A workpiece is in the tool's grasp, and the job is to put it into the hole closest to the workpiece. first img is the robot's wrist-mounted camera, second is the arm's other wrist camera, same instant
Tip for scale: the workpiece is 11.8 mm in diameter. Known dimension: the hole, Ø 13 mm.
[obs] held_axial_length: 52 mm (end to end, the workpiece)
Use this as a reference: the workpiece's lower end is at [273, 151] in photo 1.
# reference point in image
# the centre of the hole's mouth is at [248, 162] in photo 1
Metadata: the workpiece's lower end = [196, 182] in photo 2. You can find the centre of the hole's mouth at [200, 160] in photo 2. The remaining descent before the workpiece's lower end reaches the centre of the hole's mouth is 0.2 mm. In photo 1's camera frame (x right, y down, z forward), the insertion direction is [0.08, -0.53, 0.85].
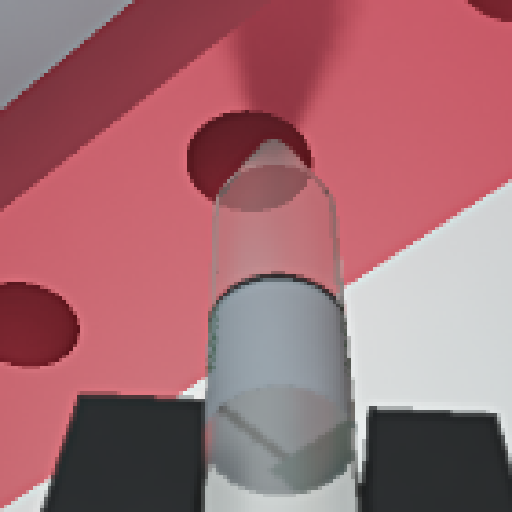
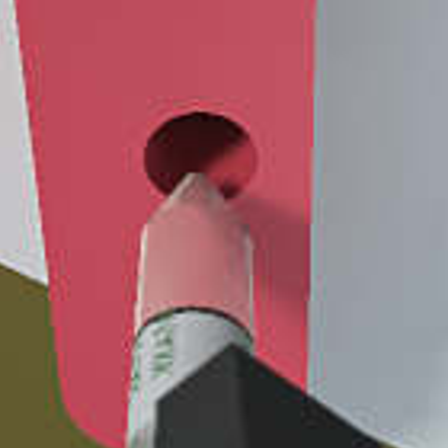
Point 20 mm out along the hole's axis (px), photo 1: [240, 295]
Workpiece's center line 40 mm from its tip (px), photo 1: [280, 448]
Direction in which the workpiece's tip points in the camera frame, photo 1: [0.04, -0.50, 0.86]
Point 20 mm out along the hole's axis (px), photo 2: [198, 274]
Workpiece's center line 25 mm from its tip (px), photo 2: [194, 341]
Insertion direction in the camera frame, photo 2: [0.08, -0.53, 0.85]
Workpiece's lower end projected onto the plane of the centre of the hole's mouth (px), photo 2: [196, 181]
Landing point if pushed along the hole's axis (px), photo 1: [273, 149]
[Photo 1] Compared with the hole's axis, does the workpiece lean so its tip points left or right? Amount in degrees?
Left, 2°
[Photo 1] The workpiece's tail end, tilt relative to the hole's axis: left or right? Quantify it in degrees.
Right, 2°
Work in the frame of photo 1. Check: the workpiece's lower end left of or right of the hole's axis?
Right
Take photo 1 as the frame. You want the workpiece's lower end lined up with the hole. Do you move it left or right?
Left
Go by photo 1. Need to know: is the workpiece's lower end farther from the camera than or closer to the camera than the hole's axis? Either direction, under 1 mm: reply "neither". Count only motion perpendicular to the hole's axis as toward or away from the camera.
Closer
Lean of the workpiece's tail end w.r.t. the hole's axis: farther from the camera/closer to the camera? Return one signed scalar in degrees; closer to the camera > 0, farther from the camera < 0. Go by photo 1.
2
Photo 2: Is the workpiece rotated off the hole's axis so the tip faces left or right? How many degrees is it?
0°
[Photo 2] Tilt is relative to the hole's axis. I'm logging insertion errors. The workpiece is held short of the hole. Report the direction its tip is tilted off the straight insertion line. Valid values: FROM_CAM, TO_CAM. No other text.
TO_CAM
